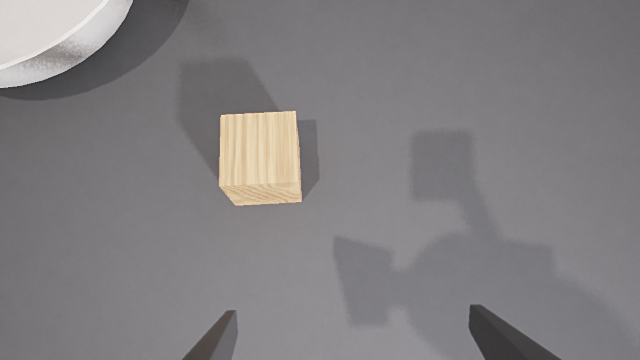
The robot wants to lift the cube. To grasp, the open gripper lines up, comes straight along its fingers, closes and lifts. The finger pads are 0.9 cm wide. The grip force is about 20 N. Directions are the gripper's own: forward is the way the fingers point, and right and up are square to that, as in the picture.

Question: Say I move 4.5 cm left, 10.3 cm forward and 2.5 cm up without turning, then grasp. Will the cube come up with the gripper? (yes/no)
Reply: no

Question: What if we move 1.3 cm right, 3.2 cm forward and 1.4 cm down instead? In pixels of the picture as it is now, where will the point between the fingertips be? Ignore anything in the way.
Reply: (378, 302)

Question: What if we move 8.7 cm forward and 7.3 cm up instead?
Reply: (335, 77)

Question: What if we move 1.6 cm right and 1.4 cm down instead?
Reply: (407, 359)

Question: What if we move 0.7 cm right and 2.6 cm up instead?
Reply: (376, 235)

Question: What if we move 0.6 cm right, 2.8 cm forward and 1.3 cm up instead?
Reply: (362, 240)

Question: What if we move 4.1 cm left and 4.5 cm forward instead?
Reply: (243, 258)
